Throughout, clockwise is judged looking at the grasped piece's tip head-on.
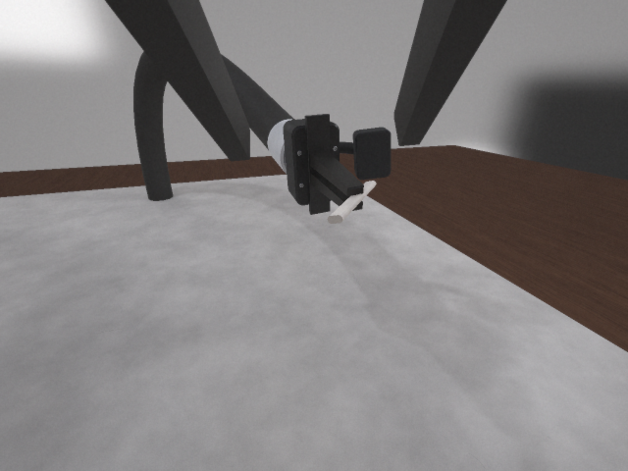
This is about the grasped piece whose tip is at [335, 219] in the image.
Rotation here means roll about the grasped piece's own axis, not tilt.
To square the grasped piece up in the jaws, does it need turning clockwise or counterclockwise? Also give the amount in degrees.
16 deg clockwise
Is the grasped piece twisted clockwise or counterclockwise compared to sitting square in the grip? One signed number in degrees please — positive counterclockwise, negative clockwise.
16
